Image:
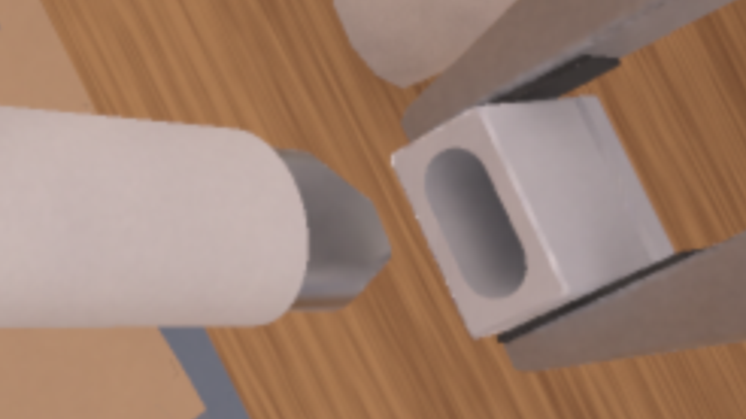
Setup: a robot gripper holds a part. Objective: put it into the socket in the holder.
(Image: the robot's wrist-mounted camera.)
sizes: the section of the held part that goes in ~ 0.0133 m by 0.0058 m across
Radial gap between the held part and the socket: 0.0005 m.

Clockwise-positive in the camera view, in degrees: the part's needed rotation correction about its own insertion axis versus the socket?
3°
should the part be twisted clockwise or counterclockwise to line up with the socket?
clockwise
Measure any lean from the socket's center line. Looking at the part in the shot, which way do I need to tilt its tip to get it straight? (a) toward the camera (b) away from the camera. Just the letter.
b
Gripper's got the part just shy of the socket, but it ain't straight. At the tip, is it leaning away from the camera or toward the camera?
Toward
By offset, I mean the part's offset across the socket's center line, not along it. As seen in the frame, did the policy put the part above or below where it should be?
Above
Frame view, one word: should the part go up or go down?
down
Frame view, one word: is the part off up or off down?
up
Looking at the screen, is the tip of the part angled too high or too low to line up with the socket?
Too low
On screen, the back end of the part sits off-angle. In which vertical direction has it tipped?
Up
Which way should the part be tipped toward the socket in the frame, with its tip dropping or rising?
rising
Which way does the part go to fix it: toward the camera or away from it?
Away from the camera, 3 mm.
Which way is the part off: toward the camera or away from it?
Toward the camera, 3 mm.
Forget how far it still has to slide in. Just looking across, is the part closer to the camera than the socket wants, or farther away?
closer
